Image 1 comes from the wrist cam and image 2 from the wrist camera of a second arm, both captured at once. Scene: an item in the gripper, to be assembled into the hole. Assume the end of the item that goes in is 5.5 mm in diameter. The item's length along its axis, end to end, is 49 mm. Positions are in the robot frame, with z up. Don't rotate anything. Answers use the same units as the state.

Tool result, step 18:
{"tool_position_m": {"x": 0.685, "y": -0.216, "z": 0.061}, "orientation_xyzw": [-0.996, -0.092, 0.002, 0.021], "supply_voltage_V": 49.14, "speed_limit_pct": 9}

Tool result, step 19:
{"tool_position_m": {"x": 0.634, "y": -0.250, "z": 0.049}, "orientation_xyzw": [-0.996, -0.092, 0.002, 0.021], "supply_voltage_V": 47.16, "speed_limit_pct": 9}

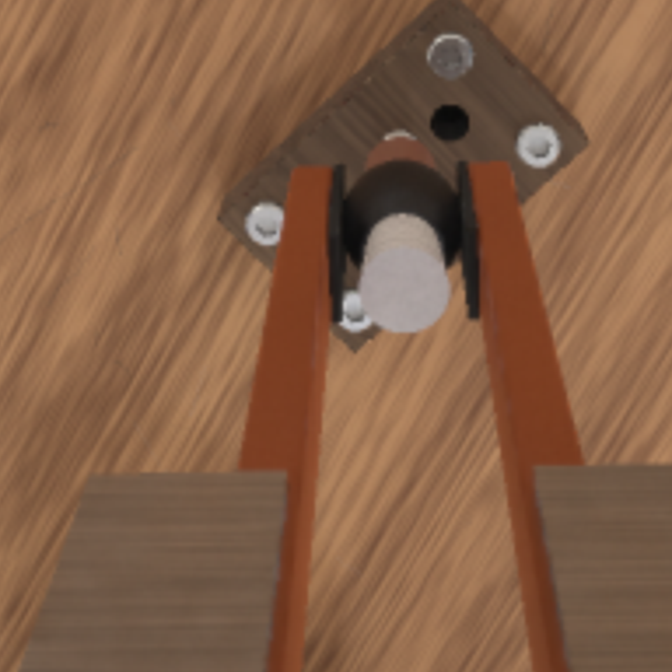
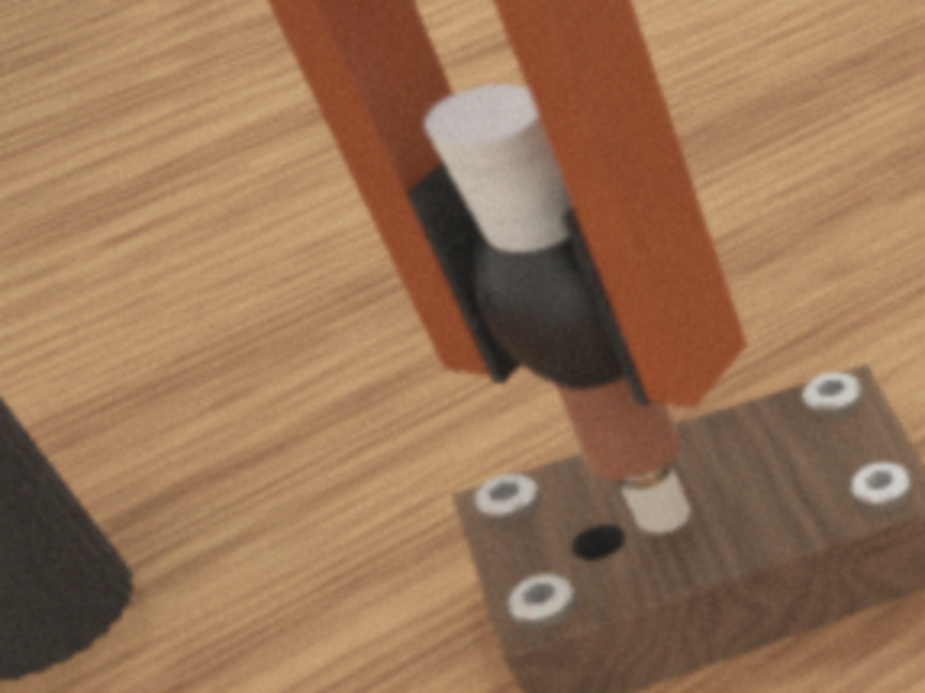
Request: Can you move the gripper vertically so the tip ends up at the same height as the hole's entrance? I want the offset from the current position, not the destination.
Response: {"x": 0.000, "y": 0.000, "z": -0.003}
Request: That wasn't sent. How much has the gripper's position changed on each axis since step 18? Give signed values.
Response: {"x": -0.051, "y": -0.034, "z": -0.012}
